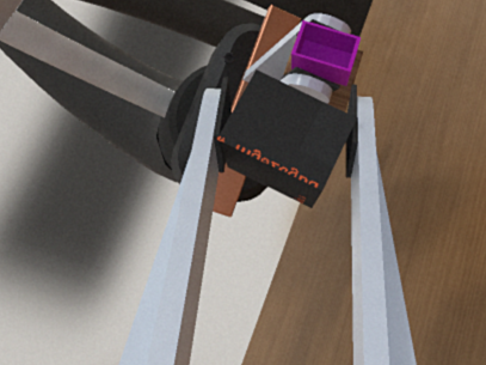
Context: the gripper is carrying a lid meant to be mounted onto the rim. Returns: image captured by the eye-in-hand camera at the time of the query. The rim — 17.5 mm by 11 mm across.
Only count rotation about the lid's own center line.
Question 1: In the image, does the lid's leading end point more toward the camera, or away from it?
away
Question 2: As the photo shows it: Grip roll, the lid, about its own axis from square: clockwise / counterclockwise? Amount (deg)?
clockwise, 23°
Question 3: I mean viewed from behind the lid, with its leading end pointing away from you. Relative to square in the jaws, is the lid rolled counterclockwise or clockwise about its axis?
clockwise
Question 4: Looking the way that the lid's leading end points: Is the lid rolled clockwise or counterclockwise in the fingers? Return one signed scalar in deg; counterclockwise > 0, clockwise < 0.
-23
